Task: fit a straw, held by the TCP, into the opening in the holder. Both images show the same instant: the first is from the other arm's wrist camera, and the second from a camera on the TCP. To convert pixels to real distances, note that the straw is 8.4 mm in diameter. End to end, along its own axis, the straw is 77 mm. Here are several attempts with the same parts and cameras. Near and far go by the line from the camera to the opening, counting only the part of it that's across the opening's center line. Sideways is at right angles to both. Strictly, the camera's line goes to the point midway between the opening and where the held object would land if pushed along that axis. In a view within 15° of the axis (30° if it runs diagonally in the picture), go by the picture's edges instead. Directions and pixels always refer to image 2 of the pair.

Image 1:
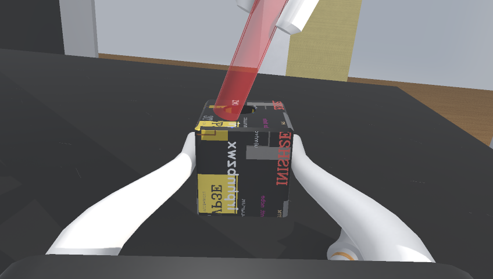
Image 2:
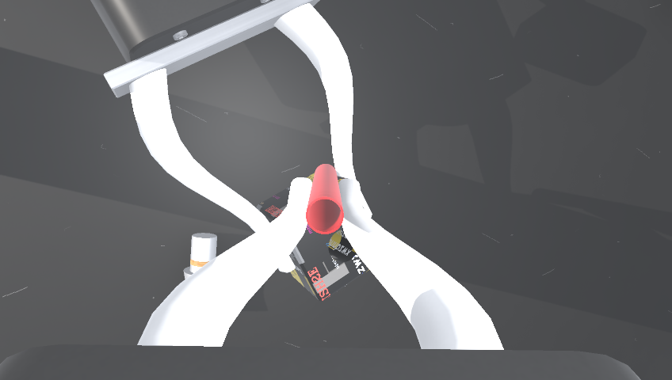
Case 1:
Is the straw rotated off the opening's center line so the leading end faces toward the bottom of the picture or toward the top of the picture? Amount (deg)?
up, 10.0°

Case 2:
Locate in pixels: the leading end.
[325, 174]

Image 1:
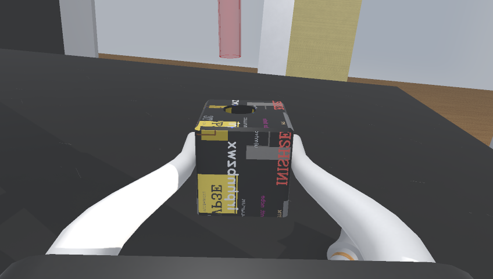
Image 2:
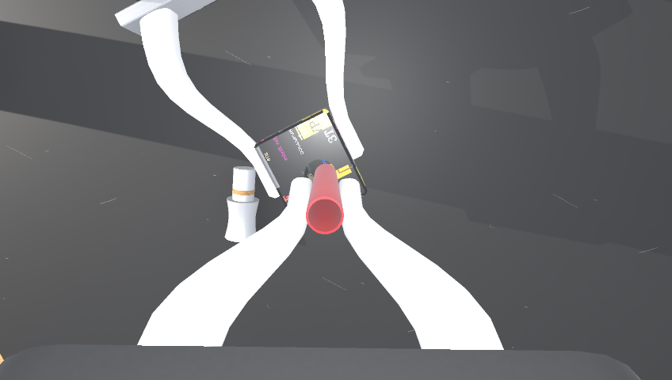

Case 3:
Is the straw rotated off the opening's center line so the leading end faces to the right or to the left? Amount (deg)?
left, 0.2°

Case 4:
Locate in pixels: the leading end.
[325, 174]

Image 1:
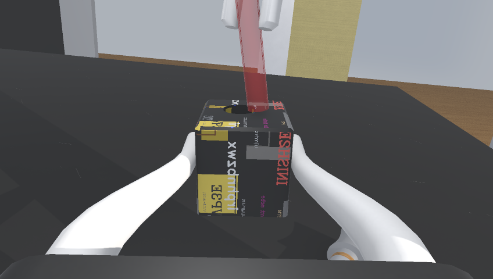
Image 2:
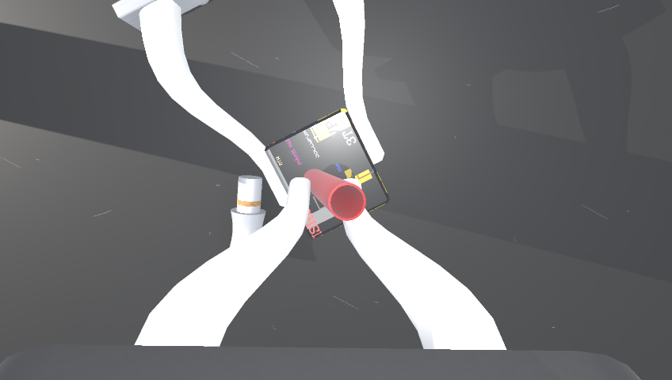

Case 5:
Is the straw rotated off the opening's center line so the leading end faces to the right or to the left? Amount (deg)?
left, 6.9°

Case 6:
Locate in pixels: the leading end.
[314, 179]

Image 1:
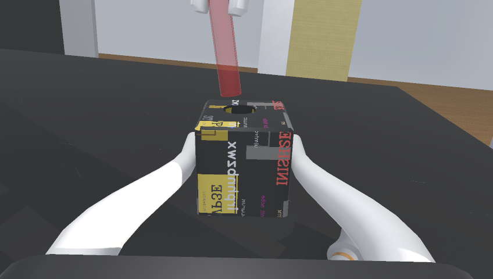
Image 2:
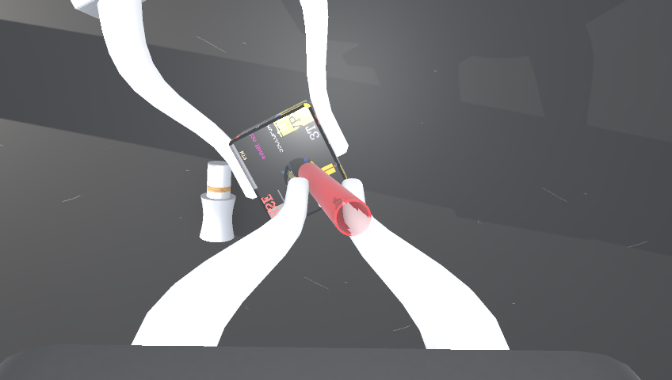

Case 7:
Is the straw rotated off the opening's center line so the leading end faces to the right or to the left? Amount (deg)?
left, 7.0°

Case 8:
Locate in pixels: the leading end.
[309, 173]

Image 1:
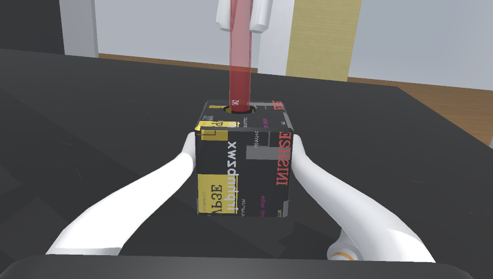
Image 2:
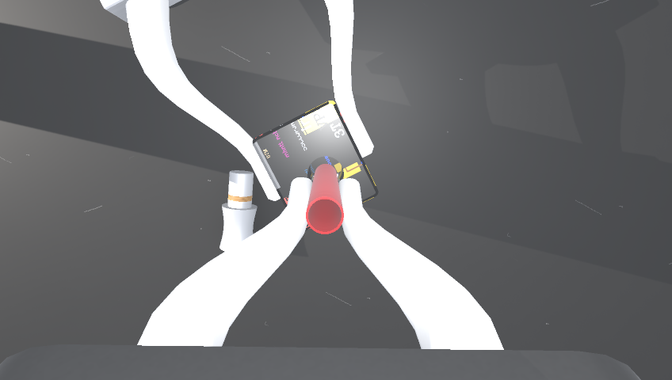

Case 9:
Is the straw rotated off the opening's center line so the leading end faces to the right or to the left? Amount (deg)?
0.0°

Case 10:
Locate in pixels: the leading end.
[325, 174]
